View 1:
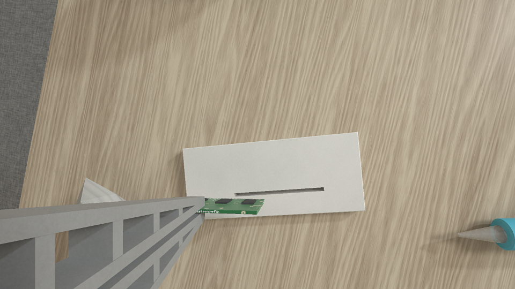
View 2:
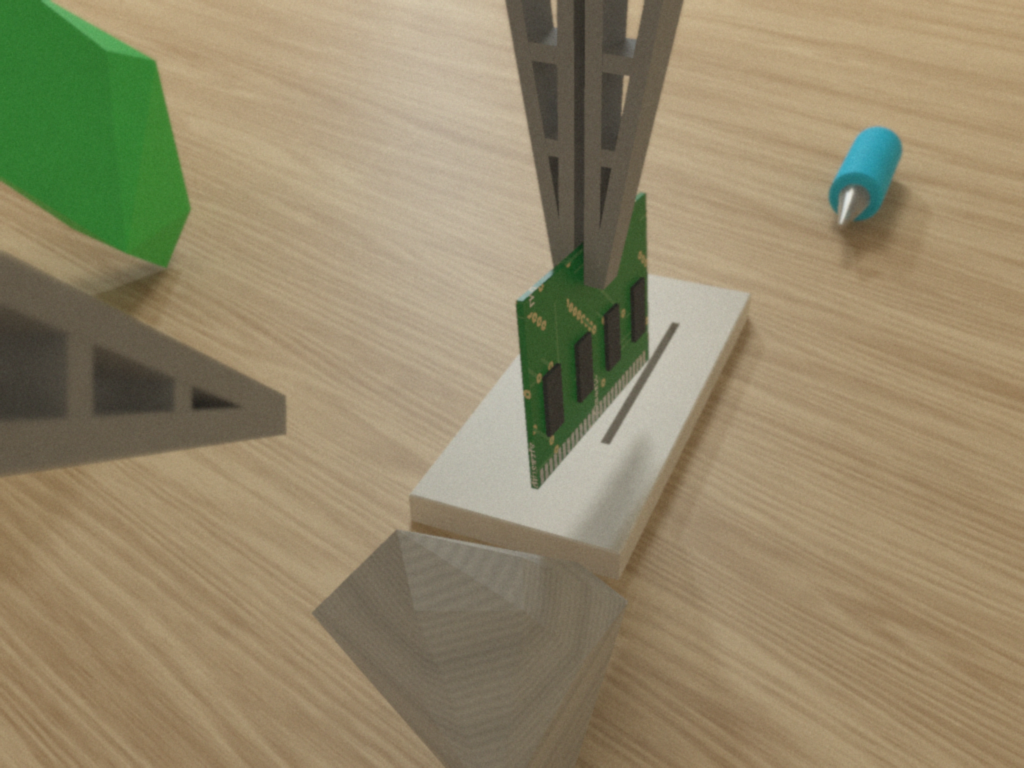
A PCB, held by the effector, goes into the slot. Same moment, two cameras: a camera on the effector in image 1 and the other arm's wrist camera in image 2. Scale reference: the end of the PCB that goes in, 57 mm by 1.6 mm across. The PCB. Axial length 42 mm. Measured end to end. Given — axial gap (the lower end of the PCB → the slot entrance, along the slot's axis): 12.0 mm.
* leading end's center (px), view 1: (218, 199)
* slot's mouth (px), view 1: (278, 192)
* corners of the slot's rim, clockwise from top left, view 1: (234, 193), (323, 187), (323, 190), (234, 196)
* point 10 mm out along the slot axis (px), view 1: (276, 195)
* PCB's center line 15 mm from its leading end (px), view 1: (211, 202)
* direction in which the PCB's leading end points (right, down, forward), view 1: [0.11, 0.09, 0.99]
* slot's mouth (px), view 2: (643, 378)
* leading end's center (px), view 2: (595, 418)
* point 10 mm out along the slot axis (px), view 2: (645, 344)
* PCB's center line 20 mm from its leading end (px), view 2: (591, 339)
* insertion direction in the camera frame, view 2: [0.02, 0.82, 0.57]
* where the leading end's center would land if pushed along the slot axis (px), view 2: (593, 461)
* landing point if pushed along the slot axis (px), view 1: (223, 195)
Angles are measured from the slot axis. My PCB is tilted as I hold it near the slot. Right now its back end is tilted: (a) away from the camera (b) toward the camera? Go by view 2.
a
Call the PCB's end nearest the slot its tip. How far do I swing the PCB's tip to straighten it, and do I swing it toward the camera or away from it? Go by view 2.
4°, away from the camera
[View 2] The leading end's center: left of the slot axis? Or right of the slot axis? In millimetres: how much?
10.8 mm left
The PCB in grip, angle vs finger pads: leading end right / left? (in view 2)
right
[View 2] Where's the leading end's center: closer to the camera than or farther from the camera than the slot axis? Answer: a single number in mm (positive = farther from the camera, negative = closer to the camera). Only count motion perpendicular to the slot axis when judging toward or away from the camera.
-34.3
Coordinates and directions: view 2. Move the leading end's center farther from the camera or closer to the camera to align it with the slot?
farther
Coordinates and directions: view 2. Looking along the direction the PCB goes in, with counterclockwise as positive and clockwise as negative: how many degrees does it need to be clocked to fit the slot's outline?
5°
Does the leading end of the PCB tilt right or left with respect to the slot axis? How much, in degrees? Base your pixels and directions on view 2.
4° right
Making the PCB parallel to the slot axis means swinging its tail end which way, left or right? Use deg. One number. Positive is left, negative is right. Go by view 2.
-4
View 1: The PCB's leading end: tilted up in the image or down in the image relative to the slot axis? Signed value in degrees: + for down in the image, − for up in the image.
5
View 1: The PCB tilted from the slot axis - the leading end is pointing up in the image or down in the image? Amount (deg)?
5° down
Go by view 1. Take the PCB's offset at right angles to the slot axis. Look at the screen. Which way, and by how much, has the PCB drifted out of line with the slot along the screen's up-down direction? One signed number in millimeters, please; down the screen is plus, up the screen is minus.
+3.2 mm
